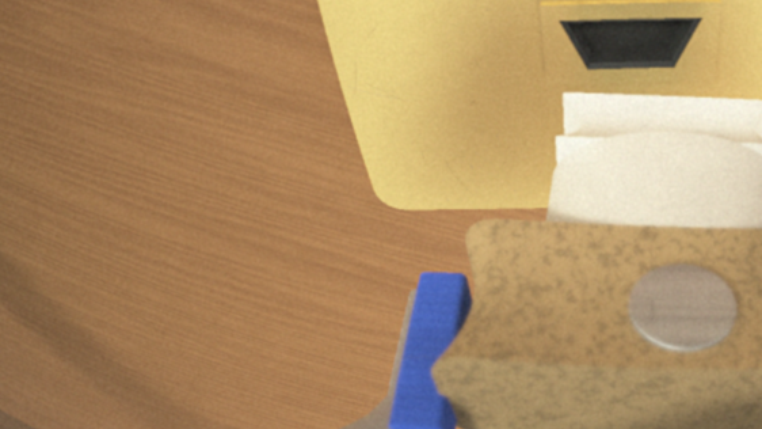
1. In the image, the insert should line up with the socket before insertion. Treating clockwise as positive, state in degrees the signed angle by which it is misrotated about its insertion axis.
+2°

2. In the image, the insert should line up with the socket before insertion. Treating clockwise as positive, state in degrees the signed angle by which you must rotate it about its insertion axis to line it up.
-2°

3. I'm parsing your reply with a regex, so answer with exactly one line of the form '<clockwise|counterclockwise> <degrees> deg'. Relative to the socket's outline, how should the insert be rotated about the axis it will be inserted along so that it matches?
counterclockwise 2 deg

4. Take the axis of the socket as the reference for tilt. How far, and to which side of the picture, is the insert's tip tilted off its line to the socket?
4° to the right

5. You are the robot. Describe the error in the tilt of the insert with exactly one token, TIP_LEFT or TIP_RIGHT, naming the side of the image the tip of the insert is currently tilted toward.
TIP_RIGHT

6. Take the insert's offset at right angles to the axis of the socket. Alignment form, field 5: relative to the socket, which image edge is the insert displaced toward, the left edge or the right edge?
Right edge

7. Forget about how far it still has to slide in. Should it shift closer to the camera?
Yes
